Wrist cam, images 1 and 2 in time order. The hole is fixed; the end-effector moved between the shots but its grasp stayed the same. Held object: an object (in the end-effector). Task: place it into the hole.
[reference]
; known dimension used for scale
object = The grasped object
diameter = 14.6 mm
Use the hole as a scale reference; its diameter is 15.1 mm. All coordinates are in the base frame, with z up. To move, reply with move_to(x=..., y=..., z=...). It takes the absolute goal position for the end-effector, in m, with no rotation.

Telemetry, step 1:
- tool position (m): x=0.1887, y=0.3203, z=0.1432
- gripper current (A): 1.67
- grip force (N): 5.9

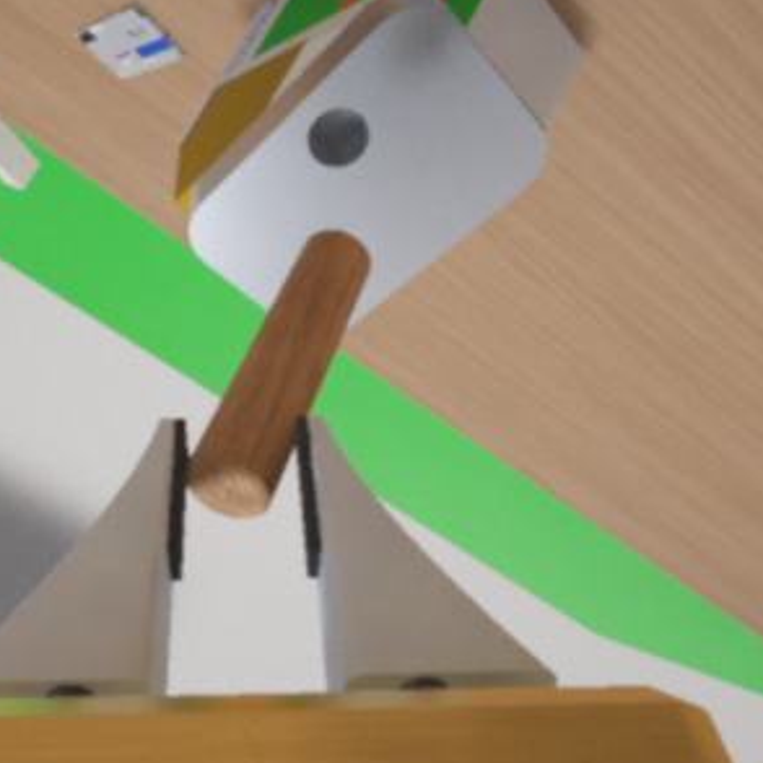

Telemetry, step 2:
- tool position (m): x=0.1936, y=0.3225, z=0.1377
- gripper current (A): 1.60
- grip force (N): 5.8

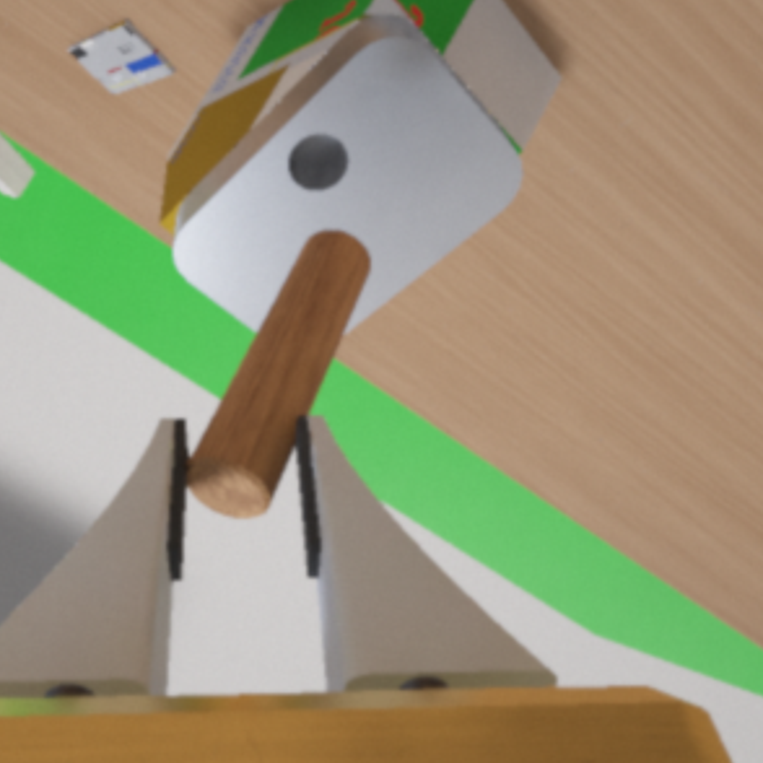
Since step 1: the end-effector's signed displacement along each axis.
x=0.0049, y=0.0022, z=-0.0055

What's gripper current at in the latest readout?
1.60 A
